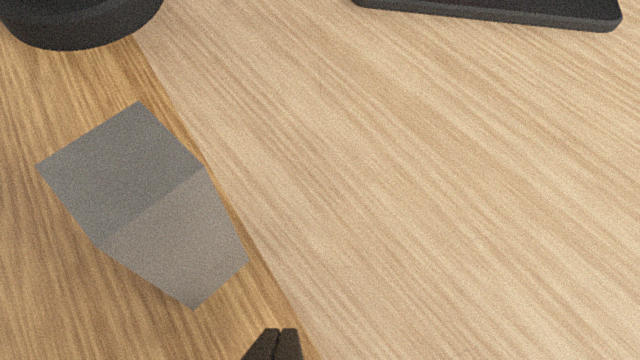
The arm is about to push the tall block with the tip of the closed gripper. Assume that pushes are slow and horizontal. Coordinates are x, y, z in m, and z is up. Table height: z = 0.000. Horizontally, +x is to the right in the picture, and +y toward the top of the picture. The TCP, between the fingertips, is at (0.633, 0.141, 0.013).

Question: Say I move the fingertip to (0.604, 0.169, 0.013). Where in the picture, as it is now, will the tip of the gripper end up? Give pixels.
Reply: (201, 260)

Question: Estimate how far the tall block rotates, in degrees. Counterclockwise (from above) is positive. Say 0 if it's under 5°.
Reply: 0

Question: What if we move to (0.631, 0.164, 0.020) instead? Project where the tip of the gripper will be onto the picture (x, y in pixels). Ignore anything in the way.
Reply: (275, 268)
